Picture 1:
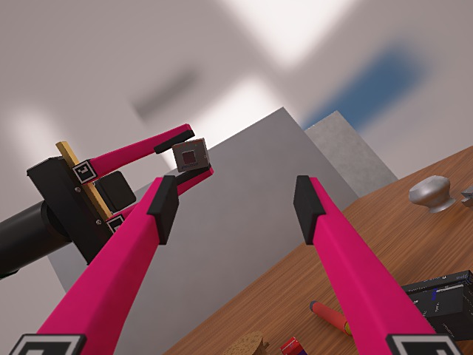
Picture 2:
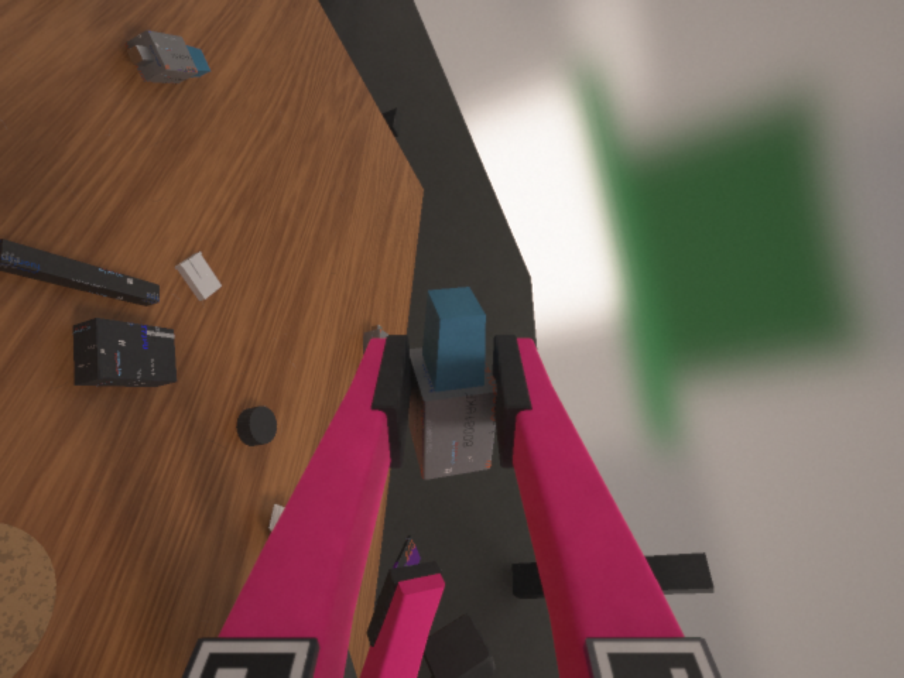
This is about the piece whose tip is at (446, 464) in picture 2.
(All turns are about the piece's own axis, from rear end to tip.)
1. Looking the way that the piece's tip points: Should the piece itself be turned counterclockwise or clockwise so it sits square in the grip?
clockwise
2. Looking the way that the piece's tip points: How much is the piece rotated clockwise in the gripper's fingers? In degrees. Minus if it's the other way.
-14
